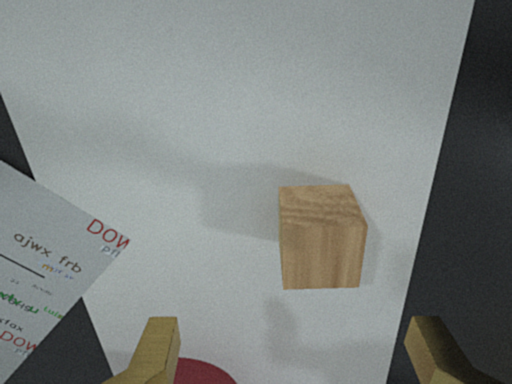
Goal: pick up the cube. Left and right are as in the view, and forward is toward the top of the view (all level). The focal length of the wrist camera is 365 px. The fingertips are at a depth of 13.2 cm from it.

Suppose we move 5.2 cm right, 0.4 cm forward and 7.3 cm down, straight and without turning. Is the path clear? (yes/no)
no
